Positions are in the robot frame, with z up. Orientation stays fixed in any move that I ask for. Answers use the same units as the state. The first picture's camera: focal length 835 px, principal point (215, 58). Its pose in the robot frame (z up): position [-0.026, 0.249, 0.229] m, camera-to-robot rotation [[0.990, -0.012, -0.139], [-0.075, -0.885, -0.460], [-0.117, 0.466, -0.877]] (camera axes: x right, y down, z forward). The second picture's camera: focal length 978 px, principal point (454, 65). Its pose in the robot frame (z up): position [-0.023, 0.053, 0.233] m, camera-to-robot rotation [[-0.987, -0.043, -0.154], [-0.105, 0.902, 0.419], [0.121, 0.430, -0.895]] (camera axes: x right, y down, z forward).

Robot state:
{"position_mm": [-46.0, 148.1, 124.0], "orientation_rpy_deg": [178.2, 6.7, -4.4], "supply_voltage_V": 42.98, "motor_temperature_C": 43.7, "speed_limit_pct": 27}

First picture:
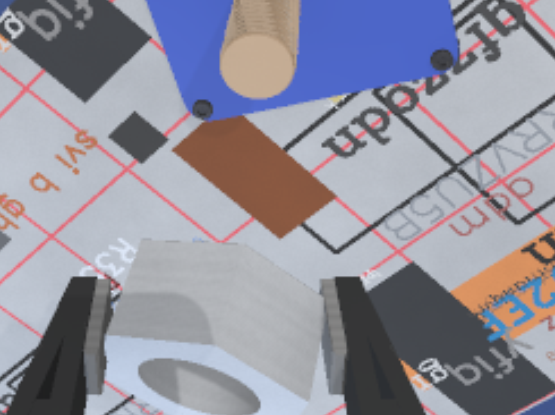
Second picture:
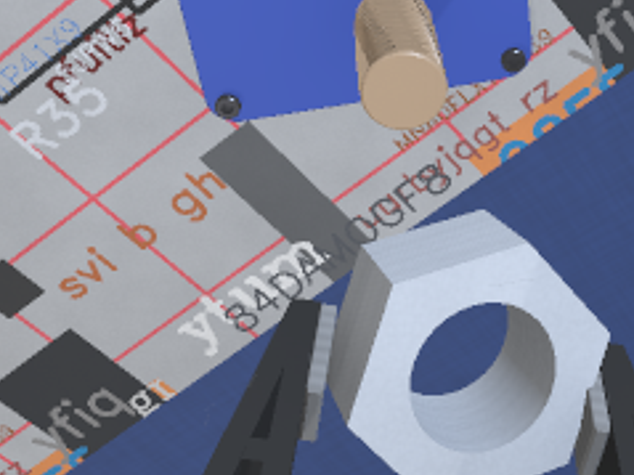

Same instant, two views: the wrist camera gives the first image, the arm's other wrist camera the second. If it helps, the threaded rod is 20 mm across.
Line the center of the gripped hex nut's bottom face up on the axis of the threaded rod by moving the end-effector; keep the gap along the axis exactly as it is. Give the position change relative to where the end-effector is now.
[-0.3, 1.5, 0.0]
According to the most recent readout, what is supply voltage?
42.98 V
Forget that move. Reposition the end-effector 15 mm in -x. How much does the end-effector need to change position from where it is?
[-15.0, 0.0, 0.0]
